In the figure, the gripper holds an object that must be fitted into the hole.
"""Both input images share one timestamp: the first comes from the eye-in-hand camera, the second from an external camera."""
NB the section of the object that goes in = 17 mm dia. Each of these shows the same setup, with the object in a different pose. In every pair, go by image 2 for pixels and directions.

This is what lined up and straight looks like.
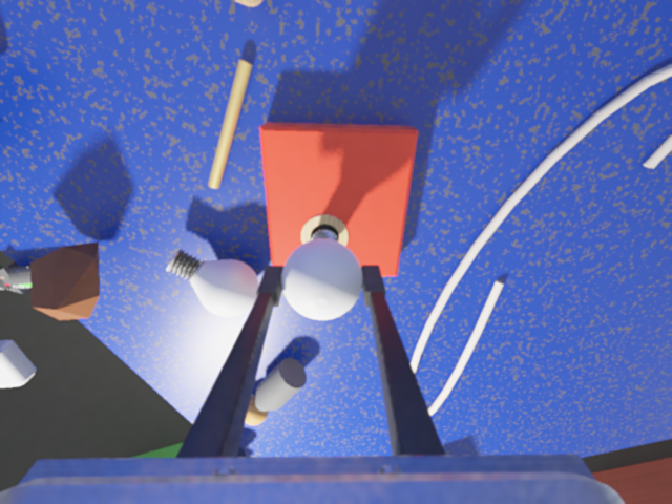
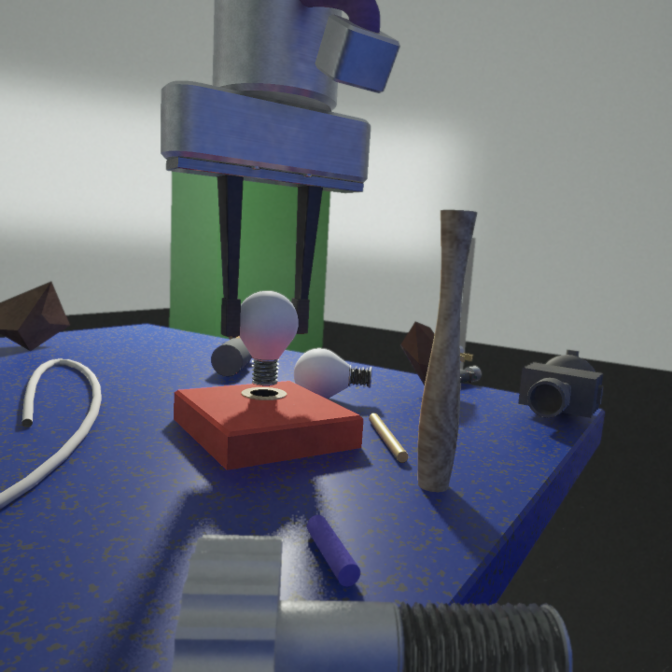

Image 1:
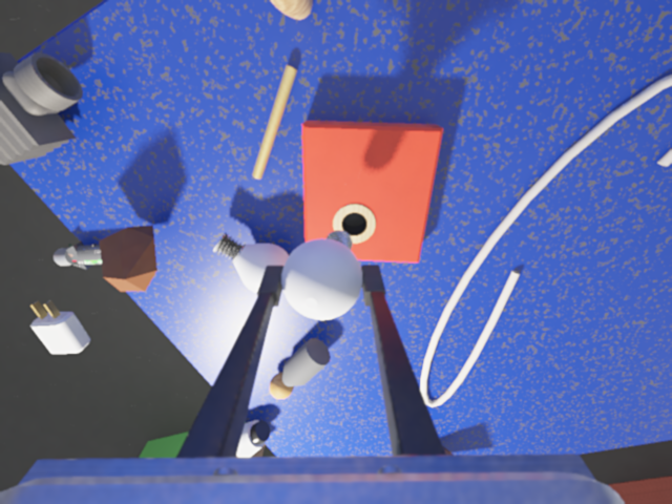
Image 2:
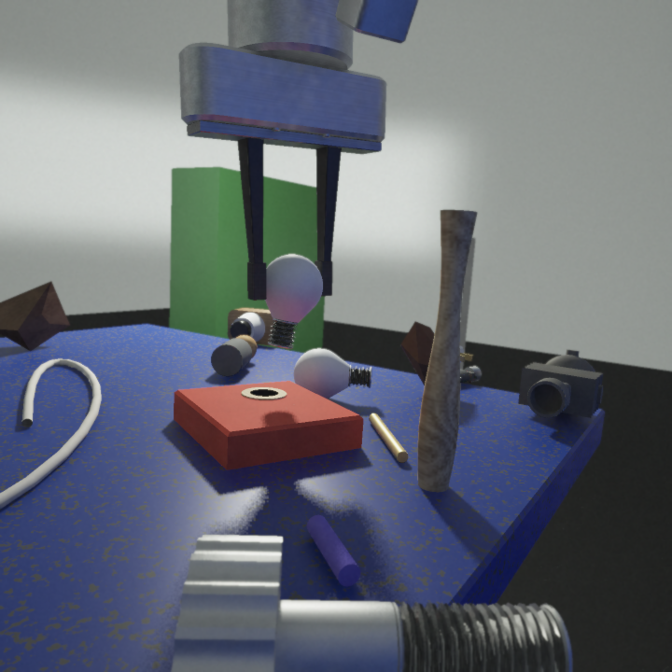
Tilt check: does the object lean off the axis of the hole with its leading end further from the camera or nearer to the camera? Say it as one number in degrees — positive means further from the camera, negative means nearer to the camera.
-5
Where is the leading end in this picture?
(280, 346)
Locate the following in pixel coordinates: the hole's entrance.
(264, 392)
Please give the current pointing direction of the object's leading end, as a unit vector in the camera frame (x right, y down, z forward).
[-0.20, 0.98, 0.06]

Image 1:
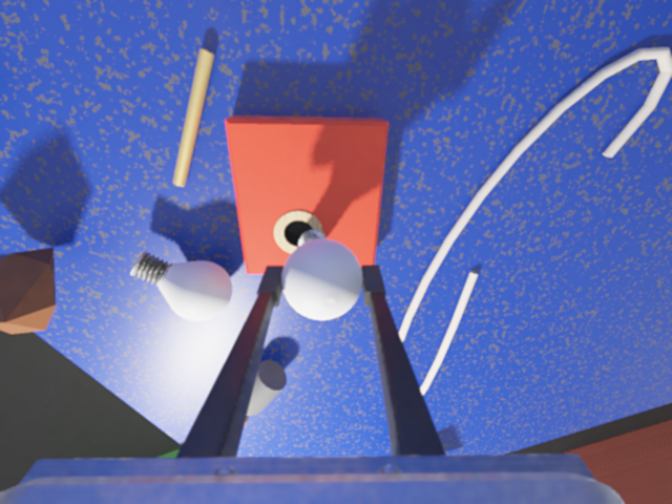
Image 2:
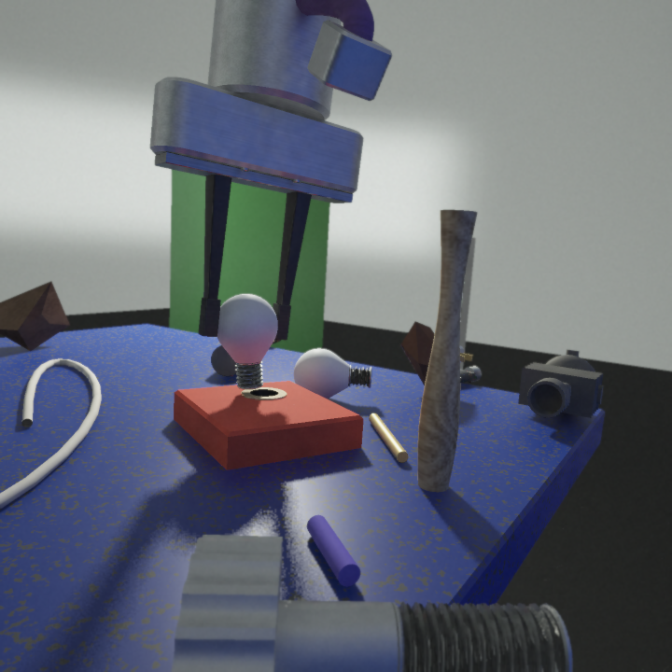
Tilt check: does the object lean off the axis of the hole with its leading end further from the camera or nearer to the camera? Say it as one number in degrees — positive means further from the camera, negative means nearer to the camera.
2
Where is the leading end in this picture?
(250, 386)
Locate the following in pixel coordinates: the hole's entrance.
(264, 392)
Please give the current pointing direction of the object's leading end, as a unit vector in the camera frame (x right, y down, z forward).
[0.02, 0.98, 0.22]
